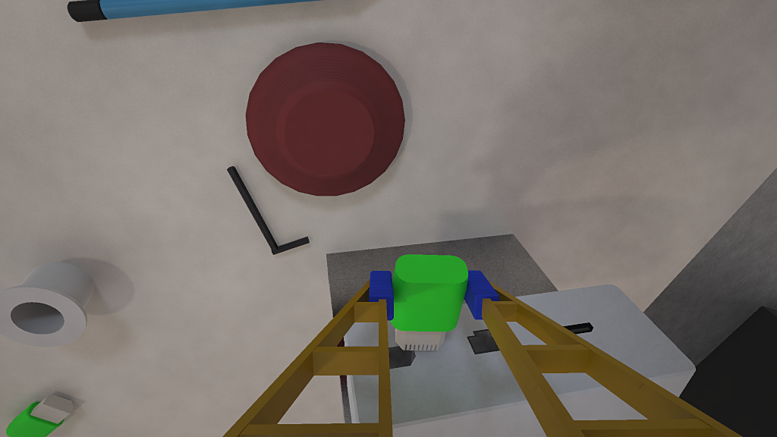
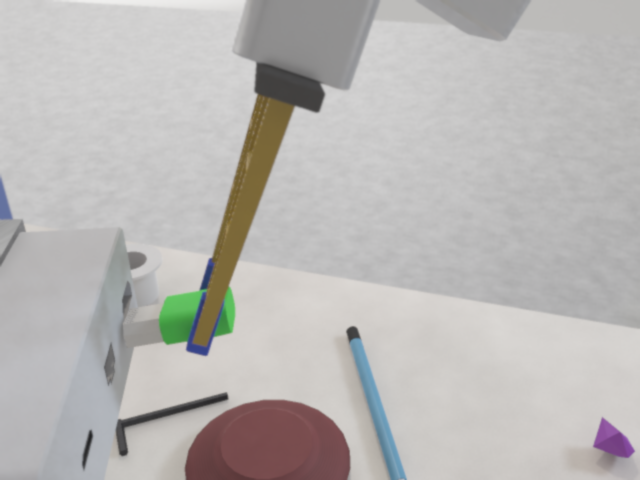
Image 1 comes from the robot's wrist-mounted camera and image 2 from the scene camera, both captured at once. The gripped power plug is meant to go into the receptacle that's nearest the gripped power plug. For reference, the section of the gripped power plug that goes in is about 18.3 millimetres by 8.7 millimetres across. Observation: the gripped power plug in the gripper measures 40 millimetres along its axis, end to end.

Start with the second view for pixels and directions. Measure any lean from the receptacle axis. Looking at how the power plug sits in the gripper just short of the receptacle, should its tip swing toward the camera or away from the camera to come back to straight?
Its tip should swing 5° toward the camera.

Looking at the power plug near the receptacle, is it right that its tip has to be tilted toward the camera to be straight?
Yes

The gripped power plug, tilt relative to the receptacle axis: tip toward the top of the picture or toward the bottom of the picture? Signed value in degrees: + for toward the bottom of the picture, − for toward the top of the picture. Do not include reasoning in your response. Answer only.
+6

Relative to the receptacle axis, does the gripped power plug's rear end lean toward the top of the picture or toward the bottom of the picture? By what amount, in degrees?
Up, 6°

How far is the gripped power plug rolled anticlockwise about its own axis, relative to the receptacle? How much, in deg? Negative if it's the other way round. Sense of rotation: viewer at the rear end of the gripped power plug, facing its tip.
-10

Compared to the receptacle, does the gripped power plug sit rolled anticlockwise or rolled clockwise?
Clockwise

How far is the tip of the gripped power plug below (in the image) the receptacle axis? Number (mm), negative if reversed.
+10.6

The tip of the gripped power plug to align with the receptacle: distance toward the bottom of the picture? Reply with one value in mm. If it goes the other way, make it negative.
-10.6

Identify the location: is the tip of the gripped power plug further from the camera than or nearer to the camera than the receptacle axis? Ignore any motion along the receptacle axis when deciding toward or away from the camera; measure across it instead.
Nearer

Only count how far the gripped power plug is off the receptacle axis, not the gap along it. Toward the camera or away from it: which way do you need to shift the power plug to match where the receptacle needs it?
Away
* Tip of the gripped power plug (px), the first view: (419, 340)
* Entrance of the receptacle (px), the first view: (390, 357)
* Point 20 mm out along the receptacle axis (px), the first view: (391, 319)
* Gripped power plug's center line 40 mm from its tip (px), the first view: (431, 268)
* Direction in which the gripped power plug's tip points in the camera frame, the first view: [-0.05, 0.77, 0.64]
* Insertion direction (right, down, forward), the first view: [-0.01, 0.84, 0.54]
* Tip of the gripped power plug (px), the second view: (128, 326)
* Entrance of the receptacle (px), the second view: (126, 299)
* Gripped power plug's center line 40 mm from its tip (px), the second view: (230, 309)
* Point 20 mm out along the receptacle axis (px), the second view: (177, 296)
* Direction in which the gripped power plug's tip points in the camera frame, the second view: [-0.99, 0.17, 0.02]
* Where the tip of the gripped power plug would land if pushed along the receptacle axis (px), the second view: (123, 326)
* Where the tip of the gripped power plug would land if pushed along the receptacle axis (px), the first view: (419, 344)

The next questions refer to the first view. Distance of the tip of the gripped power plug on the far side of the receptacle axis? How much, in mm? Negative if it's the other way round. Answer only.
+7.3

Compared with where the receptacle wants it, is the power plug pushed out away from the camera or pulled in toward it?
Pushed out

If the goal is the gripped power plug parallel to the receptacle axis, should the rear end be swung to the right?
No

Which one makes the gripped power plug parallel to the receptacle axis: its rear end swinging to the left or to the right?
Left
